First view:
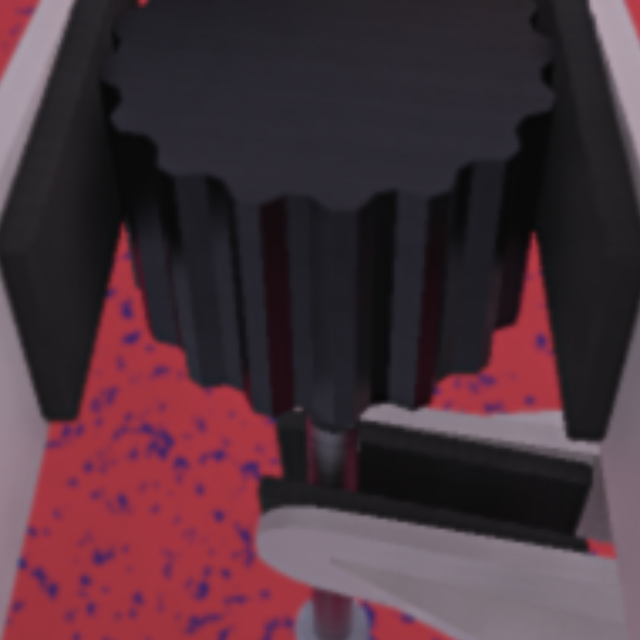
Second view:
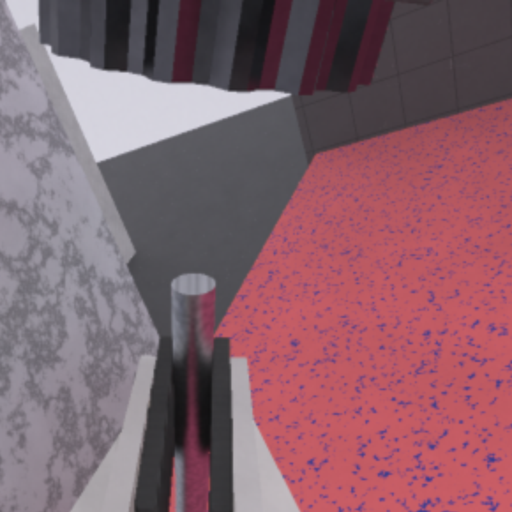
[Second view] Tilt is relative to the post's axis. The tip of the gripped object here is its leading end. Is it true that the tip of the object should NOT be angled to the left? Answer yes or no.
yes

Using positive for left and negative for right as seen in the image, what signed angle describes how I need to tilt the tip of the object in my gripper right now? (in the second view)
-8°

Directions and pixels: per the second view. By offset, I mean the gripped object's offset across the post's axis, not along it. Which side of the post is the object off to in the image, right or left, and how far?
Right, 1 mm

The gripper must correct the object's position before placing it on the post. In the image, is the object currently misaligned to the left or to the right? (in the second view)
To the right

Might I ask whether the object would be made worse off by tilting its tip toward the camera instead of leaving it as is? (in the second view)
Yes

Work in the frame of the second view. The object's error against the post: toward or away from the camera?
Away

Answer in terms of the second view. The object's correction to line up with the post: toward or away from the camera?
Toward
